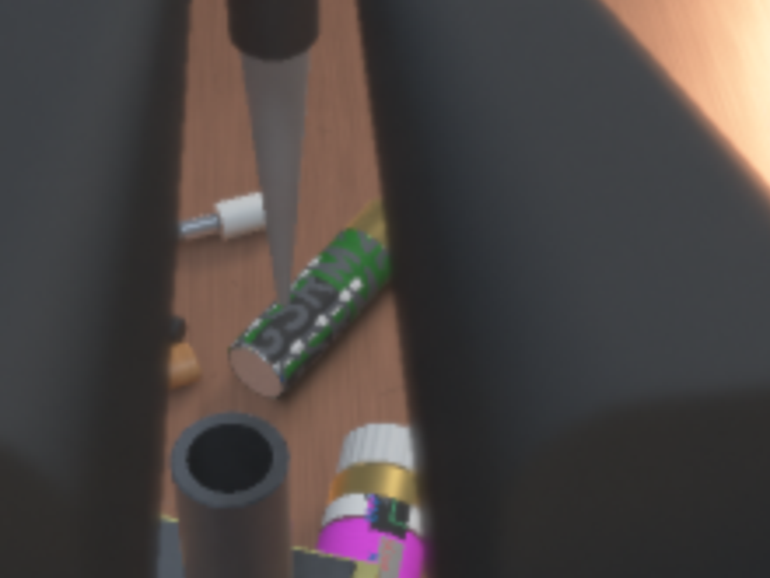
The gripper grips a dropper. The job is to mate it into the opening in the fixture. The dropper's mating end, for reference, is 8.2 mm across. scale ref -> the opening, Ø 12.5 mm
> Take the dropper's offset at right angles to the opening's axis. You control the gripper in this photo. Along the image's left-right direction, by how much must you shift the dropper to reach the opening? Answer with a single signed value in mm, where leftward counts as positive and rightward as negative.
+8.5 mm
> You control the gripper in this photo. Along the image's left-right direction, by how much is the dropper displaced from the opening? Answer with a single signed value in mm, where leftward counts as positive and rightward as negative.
-8.5 mm
